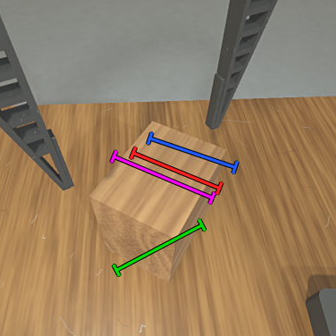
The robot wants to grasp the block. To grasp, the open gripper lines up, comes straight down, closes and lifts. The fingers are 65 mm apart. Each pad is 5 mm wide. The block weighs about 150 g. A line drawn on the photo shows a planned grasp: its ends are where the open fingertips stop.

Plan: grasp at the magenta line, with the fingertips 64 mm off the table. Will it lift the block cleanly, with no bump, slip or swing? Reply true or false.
true
